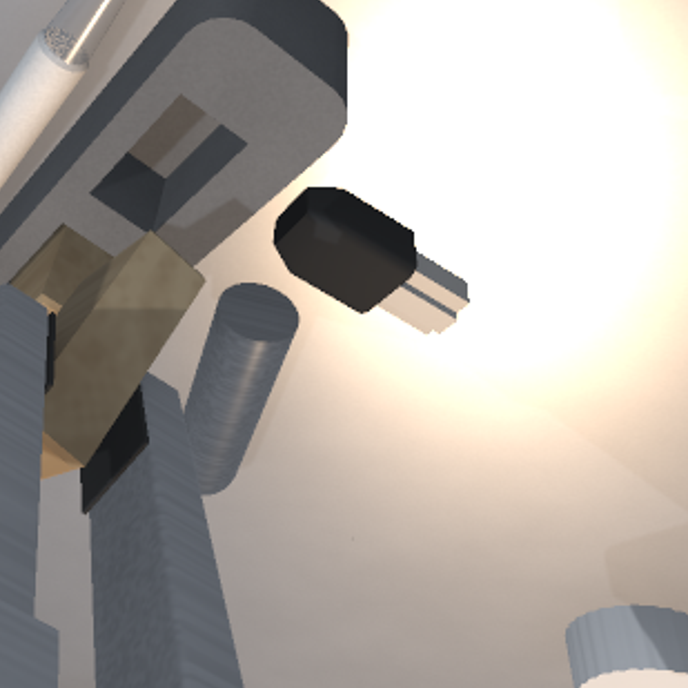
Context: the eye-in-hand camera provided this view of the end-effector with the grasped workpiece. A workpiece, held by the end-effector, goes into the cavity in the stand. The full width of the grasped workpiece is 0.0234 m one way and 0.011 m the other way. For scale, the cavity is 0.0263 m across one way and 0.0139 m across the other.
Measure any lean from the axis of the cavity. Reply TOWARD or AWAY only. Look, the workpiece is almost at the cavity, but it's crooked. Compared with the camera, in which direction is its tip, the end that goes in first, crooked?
TOWARD

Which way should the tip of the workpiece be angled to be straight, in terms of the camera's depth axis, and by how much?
Away from the camera, 12°

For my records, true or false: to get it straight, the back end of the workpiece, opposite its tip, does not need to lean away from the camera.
True

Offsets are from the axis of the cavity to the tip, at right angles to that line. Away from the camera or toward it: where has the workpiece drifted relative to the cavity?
Away from it

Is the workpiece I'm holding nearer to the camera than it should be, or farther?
It's farther than it should be.

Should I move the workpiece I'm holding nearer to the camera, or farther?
I should move it nearer.

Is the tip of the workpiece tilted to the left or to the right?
The tip is tilted to the right.
